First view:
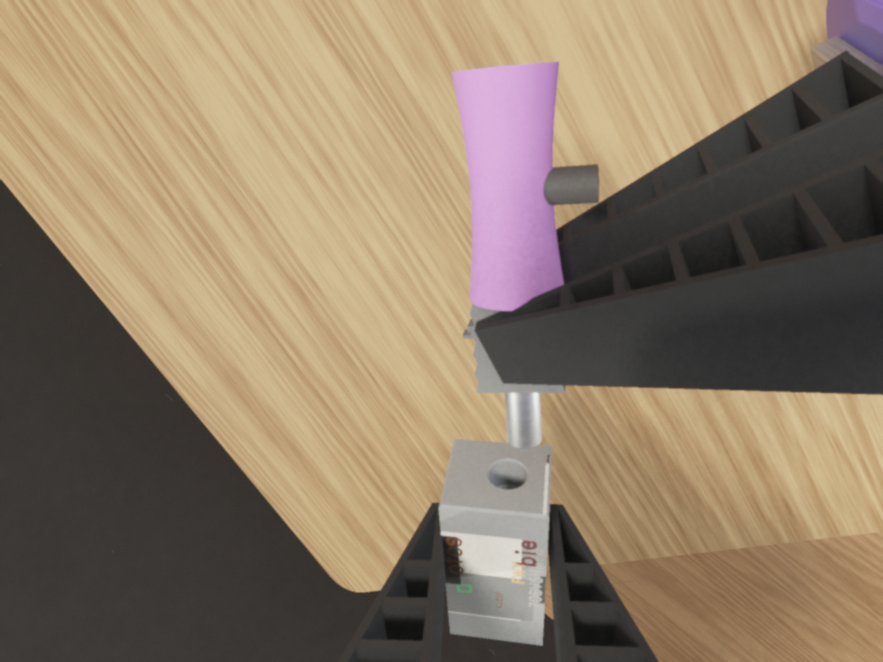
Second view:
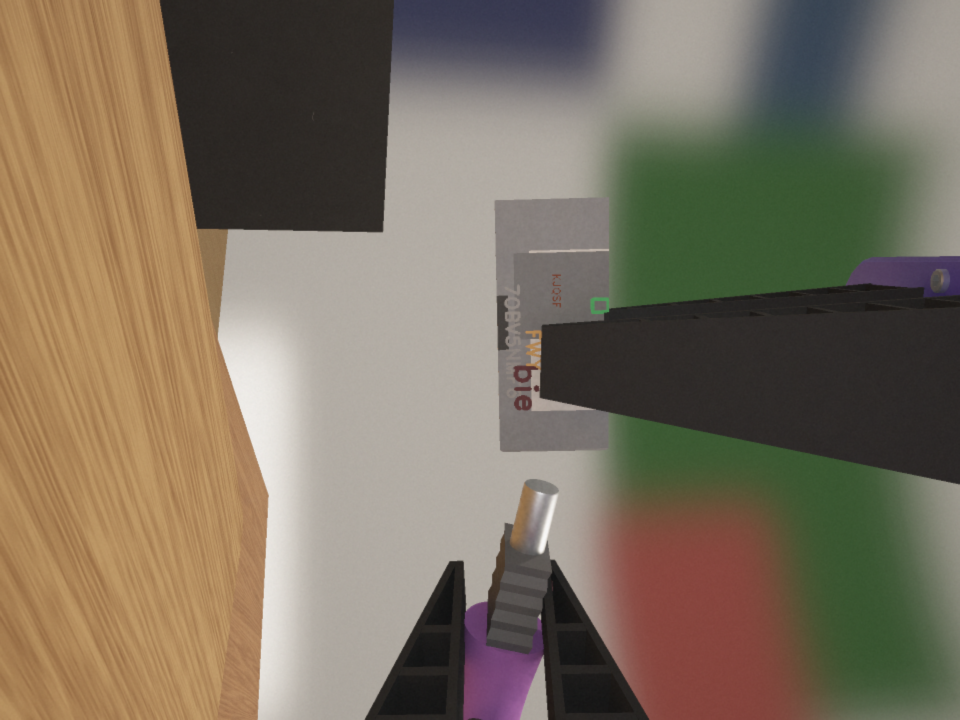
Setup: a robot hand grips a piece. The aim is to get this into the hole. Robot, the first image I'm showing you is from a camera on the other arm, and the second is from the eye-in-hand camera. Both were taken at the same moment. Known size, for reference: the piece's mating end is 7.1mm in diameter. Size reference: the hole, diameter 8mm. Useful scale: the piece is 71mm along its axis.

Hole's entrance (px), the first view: (507, 473)
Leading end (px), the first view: (524, 440)
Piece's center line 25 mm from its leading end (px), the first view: (518, 325)
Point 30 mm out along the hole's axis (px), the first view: (507, 359)
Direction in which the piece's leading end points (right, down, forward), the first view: [0.09, 0.93, 0.35]
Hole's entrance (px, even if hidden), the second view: (548, 439)
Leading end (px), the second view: (541, 486)
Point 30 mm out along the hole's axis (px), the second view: (550, 584)
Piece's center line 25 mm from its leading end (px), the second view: (513, 600)
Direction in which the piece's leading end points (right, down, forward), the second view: [0.21, -0.95, -0.21]
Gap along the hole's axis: 8 mm
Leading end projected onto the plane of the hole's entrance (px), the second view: (541, 444)
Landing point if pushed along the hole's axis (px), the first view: (524, 469)
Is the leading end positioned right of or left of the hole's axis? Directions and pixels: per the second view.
Left
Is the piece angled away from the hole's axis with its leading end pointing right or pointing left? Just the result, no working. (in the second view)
Right
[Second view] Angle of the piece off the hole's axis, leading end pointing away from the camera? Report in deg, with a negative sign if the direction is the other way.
-3.5
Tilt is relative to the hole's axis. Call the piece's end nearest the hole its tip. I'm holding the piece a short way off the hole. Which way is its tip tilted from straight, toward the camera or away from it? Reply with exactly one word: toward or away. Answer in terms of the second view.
toward
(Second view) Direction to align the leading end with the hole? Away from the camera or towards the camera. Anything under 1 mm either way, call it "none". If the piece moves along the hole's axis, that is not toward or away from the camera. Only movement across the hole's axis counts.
Away
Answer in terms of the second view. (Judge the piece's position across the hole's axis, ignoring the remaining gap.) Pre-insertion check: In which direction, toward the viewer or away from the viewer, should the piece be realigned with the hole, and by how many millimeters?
Away from the viewer, 3 mm
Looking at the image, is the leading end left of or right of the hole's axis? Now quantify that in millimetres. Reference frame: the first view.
3 mm right
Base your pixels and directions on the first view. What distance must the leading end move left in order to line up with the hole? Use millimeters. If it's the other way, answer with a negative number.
3
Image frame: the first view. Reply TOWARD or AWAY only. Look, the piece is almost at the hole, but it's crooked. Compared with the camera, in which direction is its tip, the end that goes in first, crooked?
TOWARD
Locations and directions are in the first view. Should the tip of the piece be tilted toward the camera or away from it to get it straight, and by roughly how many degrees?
Away from the camera, 14.0°
